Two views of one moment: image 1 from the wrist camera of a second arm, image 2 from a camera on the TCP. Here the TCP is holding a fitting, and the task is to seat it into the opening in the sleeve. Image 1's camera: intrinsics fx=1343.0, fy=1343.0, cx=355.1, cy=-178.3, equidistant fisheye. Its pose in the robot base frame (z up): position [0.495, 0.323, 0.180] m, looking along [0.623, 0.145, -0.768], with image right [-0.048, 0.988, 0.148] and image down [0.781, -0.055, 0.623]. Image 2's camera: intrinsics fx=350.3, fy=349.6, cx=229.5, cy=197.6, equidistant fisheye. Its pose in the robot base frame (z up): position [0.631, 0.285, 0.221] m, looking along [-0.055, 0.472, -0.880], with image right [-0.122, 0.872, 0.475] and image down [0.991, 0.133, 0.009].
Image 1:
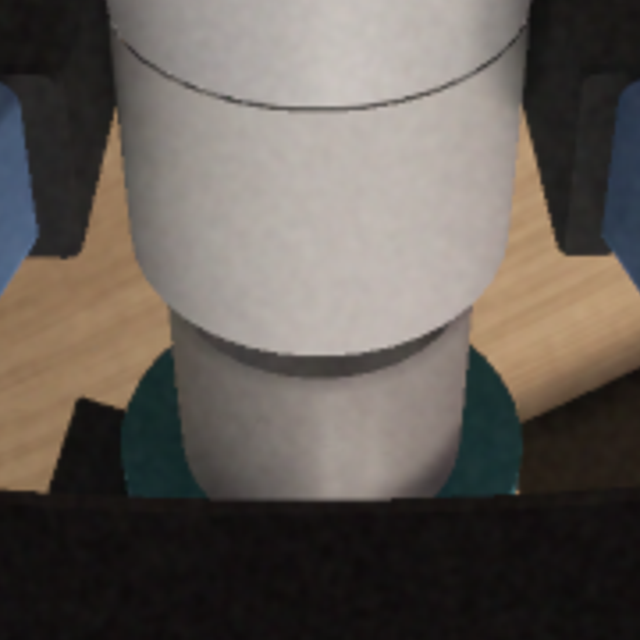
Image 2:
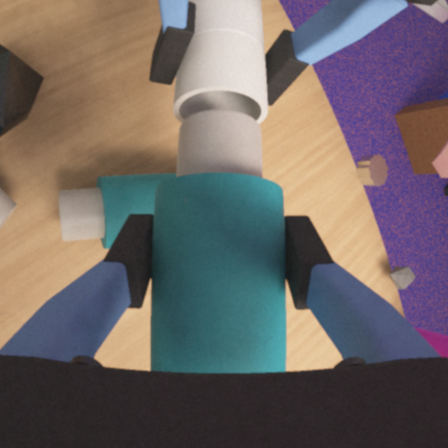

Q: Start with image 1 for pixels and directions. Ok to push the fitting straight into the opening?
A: Yes. It's lined up and straight, so guide it straight in.
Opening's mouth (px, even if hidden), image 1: (319, 218)
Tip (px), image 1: (320, 270)
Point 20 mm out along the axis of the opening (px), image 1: (320, 368)
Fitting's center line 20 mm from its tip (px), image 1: (321, 410)
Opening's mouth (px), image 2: (220, 112)
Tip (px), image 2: (220, 128)
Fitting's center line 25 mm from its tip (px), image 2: (219, 198)
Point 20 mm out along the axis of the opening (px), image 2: (219, 165)
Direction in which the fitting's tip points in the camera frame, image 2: [0.00, -0.96, 0.27]
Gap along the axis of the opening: 6.5 mm
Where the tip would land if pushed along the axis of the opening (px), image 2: (220, 112)
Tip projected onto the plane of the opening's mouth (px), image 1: (319, 218)
